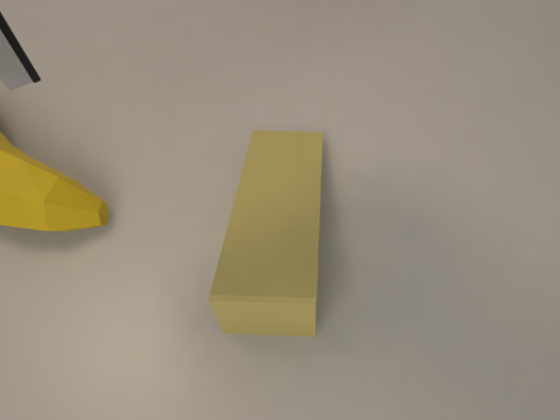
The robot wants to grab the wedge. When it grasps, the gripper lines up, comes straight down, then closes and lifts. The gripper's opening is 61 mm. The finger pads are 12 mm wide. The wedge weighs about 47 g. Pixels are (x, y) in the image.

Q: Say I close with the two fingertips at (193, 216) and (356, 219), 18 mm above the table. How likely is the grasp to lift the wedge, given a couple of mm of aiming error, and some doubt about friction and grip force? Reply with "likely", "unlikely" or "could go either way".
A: likely
